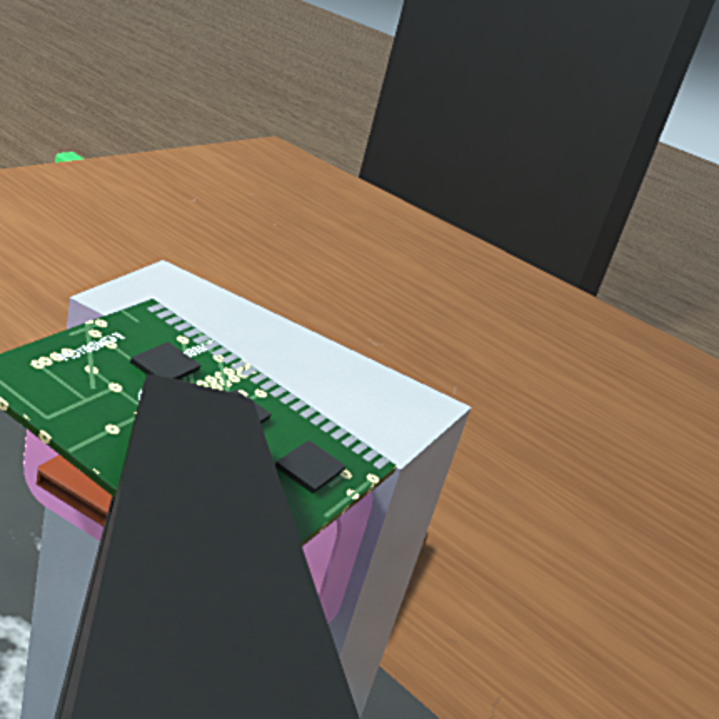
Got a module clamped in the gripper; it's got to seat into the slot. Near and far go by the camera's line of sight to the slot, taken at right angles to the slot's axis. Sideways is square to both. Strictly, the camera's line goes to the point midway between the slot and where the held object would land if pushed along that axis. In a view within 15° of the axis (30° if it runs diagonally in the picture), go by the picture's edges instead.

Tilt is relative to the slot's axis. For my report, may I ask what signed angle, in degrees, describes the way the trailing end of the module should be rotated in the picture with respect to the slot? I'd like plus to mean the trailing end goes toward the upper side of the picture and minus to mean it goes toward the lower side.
-2°

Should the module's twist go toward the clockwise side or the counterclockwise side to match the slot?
counterclockwise

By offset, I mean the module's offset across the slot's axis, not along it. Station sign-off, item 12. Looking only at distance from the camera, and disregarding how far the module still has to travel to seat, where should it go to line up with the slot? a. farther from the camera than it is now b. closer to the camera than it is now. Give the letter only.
a

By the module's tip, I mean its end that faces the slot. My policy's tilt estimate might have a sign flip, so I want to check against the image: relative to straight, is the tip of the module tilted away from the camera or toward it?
The tip is tilted away from the camera.

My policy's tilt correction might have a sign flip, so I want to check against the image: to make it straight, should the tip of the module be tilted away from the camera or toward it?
The tip should be tilted toward the camera.

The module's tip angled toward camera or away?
away

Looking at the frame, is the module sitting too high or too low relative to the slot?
Too high

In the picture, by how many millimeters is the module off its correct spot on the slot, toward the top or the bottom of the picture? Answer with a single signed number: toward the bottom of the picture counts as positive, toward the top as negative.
-10.4 mm

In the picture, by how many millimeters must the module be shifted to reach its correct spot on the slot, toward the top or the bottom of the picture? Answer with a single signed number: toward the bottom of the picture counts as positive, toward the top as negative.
+10.4 mm
